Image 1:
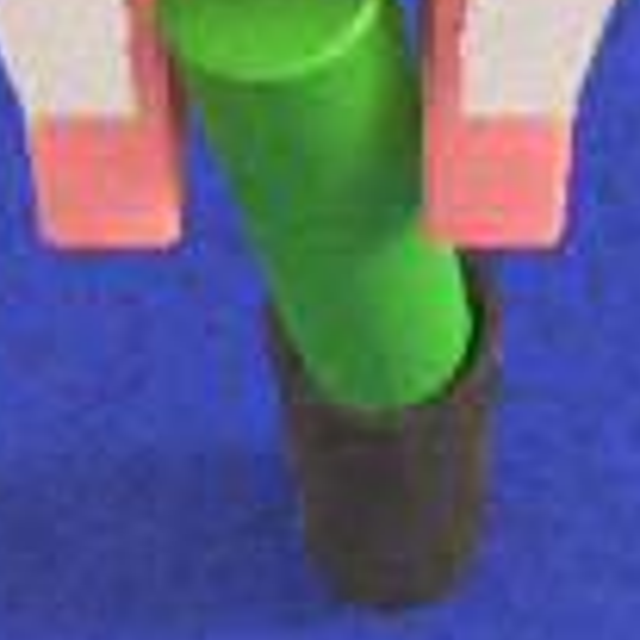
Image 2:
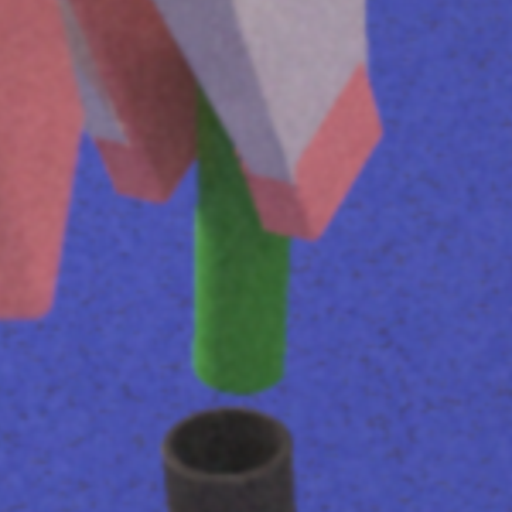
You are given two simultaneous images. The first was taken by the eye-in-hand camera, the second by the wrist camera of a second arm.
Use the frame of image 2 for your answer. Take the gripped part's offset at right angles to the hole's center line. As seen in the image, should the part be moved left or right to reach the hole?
Left

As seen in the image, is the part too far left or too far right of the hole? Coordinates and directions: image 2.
Too far right

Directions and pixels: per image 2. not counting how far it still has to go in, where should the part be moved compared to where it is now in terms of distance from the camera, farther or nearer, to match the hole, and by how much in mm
nearer, 3 mm

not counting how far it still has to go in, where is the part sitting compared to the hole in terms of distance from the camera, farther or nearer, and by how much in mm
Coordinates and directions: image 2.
farther, 3 mm

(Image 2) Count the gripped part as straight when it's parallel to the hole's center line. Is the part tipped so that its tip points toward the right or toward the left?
Its tip points toward the left.

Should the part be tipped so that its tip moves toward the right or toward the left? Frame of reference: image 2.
Its tip should move toward the right.

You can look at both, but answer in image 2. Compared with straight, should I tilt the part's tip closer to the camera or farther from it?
Closer to the camera.

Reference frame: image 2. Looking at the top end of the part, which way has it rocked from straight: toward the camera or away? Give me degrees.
Toward the camera, 3°

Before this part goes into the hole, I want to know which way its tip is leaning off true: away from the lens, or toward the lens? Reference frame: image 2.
Away from the lens
